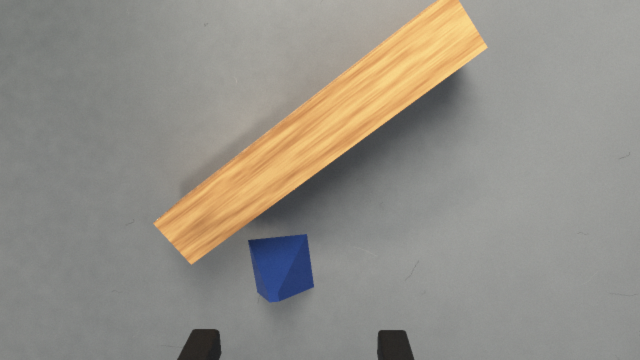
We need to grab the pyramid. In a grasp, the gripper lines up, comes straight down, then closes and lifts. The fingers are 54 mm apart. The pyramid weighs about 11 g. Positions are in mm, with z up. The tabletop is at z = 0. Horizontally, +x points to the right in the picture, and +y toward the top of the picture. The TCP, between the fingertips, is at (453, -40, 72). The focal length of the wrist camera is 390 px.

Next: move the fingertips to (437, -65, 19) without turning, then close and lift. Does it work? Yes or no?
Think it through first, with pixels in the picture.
Open fingertips: (220, 313) and (329, 313)
Their height above the table: 19 mm
Way in: clear.
Between the pads: nothing. They close 3 mm to the side of it.
Answer: No

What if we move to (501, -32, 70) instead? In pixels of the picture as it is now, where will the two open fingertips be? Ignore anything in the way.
(360, 321) and (518, 321)

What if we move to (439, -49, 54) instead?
(200, 329) and (335, 330)

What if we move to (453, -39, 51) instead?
(234, 305) and (370, 305)

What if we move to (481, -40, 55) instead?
(305, 311) and (444, 312)

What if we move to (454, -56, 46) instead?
(243, 331) and (370, 332)

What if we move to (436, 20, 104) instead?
(95, 210) and (331, 210)

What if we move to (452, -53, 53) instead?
(234, 338) and (369, 338)

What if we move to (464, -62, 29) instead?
(272, 320) and (388, 321)
